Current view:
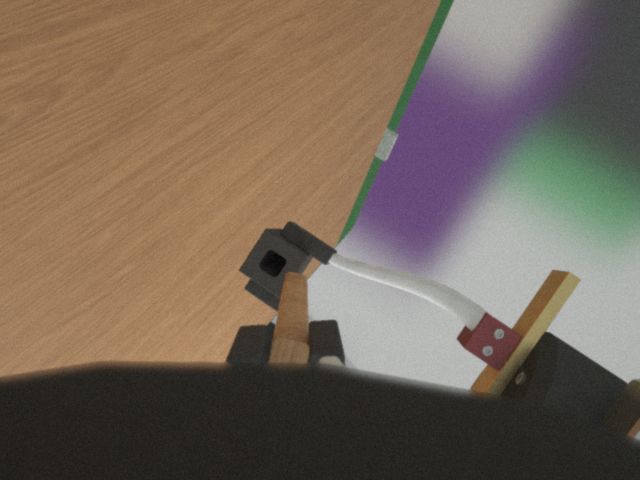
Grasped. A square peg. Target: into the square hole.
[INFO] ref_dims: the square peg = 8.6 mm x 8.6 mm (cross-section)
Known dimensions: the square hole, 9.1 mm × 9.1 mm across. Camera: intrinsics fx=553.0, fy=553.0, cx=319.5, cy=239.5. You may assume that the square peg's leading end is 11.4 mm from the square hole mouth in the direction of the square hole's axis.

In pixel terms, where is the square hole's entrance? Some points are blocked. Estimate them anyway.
(272, 263)
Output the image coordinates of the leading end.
(294, 284)
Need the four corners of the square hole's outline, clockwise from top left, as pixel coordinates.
(269, 248), (288, 260), (275, 279), (257, 266)
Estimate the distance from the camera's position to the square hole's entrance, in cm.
22.3 cm
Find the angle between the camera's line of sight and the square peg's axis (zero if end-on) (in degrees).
12°
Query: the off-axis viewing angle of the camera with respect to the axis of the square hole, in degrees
10°
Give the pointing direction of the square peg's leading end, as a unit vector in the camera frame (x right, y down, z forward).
[-0.03, -0.12, 0.99]
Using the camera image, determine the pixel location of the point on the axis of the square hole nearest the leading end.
(268, 265)
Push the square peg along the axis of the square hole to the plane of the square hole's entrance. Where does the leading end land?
(298, 281)
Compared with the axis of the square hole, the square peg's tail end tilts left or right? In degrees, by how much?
Right, 6°
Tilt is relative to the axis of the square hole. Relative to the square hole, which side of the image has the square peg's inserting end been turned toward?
Left
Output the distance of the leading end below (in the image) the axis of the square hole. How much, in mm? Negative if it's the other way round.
7.1
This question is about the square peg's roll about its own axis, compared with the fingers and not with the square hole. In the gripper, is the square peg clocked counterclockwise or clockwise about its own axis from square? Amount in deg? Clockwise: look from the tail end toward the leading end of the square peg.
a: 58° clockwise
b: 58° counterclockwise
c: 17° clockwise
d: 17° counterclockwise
c
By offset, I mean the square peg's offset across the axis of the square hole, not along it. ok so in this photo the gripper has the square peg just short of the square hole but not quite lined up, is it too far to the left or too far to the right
too far to the right
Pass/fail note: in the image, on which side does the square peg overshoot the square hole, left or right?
Right
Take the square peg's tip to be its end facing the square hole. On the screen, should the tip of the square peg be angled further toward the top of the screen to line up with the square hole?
No
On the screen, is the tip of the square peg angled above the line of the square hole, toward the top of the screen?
Yes
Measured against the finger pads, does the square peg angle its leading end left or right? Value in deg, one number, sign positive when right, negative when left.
0
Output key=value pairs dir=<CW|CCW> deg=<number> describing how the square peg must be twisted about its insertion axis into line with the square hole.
dir=CW deg=20
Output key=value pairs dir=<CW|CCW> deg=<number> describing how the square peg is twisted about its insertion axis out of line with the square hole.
dir=CCW deg=20
